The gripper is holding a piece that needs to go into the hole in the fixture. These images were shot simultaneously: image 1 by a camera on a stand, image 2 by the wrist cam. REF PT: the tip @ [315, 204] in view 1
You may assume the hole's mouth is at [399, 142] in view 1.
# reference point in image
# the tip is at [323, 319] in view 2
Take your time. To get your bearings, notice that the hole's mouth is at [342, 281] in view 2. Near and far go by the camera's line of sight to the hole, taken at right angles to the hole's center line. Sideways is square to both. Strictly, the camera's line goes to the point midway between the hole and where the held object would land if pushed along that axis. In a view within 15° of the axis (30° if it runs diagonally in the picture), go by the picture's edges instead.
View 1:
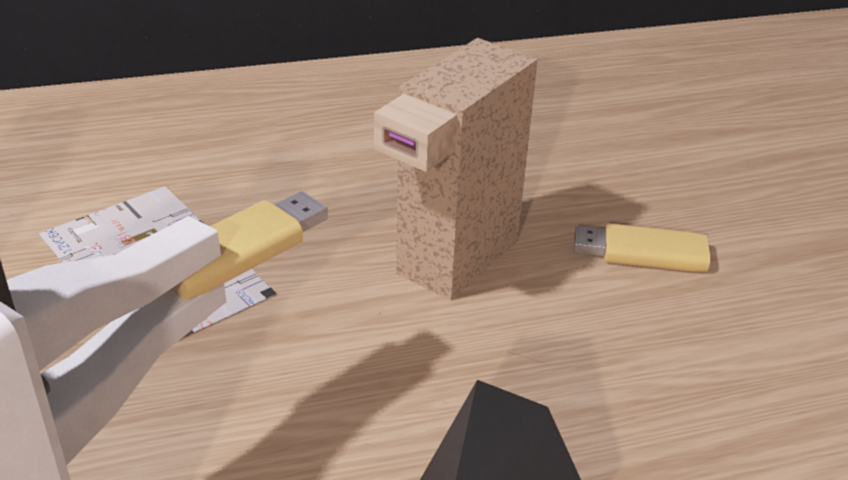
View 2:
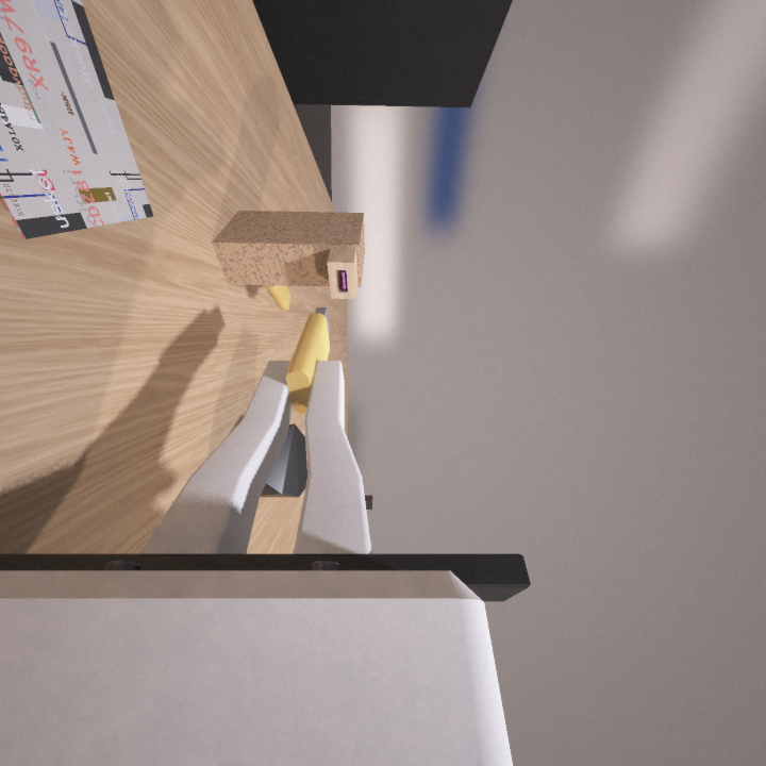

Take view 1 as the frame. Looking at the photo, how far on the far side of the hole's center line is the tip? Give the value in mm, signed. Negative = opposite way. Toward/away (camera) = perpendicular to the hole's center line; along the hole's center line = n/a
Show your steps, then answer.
View 1: tip at [315, 204], hole at [399, 142]
View 2: tip at [323, 319], hole at [342, 281]
Let g be the gap along the axis, d the offset away from view 1's camera, and s the offset downward in view 1
s ≈ 1.2 mm
In view 1 it looks 31.1 mm out along the axis: 0.73 g + 0.68 d = 31.1
In view 2 it looks 17.9 mm out along the axis: 0.51 g - 0.43 d + 0.75 s = 17.9
Solving: g = 37.7 mm, d = 5.2 mm
Answer: 5.2
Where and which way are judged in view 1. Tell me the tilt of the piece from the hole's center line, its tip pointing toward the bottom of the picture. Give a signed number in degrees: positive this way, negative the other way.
6
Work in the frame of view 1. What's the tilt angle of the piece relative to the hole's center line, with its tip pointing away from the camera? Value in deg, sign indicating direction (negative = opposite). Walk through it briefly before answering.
Tip at [315, 204]
30 mm back along its center line: [232, 246]
If it were straight, that would be at [243, 253]
The difference has a component of 5.7 px further from the camera
At about 1.91 px/mm, that's 5.7 / 1.91 = 3.0 mm
Its rear end leans asin(3.0 / 30) = 6° that way, so its tip points nearer to the camera
Answer: -6
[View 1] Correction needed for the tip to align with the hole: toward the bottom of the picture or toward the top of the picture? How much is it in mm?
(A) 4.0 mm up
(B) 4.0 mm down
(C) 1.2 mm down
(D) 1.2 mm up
D
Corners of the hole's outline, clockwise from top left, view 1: [384, 128], [416, 141], [415, 156], [384, 142]
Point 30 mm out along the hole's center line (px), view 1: [338, 183]
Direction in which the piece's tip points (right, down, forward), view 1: [0.71, -0.41, 0.58]
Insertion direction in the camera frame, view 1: [0.59, -0.48, 0.65]
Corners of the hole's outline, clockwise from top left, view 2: [336, 270], [346, 270], [347, 292], [338, 291]
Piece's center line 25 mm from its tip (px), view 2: [314, 350]
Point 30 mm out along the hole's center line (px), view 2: [336, 314]
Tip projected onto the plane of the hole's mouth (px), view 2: [333, 276]
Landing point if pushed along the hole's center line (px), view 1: [393, 151]
